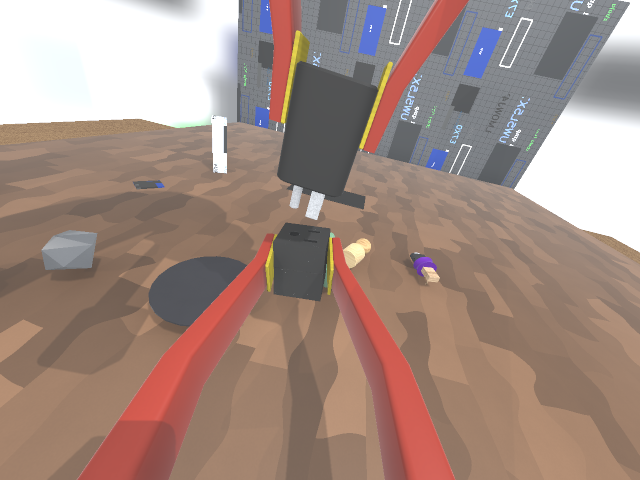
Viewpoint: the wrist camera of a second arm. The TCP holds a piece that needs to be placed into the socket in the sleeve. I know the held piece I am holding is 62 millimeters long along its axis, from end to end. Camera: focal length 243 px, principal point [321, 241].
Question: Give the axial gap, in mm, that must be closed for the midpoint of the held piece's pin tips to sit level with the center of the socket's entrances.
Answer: 19 mm
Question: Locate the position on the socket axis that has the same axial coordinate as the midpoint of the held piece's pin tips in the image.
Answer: [305, 205]
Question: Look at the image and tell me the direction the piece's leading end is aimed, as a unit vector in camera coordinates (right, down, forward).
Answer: [-0.27, 0.81, 0.52]
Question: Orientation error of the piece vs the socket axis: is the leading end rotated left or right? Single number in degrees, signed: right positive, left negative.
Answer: -11
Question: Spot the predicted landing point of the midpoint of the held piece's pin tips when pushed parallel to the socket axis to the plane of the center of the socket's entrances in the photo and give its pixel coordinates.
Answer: [302, 240]
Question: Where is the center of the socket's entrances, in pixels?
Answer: [304, 234]
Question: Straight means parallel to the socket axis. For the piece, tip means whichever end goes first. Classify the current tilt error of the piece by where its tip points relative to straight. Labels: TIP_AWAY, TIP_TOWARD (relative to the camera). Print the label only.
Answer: TIP_AWAY
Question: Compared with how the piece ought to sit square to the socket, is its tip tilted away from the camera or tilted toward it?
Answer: Away from the camera
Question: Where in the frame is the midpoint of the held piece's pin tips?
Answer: [304, 210]
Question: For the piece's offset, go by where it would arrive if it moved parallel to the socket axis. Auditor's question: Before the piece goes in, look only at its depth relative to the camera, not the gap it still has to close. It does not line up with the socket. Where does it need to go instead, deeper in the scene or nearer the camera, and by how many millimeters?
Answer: Deeper in the scene, 8 mm
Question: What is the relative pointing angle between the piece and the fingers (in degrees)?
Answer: 0
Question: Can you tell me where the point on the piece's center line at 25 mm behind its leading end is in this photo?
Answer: [316, 164]
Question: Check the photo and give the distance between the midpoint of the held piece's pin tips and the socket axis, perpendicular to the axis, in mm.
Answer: 8
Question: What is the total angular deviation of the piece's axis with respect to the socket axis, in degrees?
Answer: 12
